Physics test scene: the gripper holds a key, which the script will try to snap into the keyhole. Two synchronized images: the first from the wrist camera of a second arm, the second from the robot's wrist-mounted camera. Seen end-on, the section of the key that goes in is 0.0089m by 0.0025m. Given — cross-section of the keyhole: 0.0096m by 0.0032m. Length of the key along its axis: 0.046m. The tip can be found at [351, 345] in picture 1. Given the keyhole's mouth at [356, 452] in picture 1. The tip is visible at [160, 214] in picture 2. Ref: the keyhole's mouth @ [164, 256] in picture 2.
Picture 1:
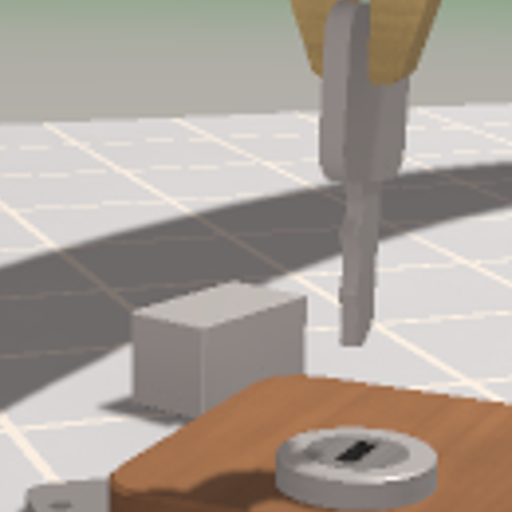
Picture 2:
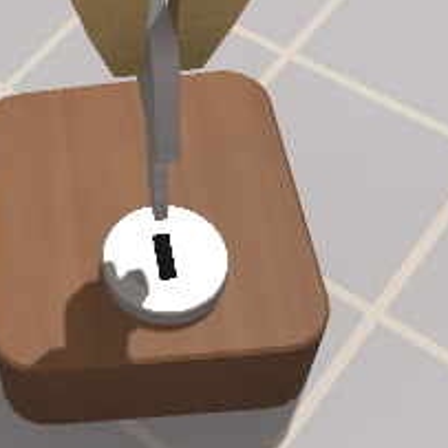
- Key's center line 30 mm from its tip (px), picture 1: [364, 124]
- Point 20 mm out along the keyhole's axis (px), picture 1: [361, 314]
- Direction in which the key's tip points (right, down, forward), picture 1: [-0.06, 0.98, 0.20]
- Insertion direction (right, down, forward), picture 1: [-0.02, 0.94, 0.34]
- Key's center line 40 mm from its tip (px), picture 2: [154, 34]
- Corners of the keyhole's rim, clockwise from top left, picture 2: [151, 234], [169, 233], [177, 279], [159, 280]
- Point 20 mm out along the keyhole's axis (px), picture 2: [167, 197]
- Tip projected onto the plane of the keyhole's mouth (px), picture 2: [158, 258]
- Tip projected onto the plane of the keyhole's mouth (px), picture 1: [348, 451]

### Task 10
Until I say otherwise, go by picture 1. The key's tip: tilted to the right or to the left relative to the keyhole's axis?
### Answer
Left

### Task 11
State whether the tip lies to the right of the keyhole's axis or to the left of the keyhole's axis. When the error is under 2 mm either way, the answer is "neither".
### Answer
neither

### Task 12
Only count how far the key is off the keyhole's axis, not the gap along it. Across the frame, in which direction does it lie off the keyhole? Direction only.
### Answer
left

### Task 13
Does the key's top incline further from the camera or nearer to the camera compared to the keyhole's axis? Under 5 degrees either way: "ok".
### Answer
Further

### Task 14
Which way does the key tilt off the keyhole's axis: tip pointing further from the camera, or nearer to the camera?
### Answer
Nearer

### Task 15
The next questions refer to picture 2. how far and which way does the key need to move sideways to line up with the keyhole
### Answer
1.1 mm right

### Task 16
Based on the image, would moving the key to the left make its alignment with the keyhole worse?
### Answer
Yes
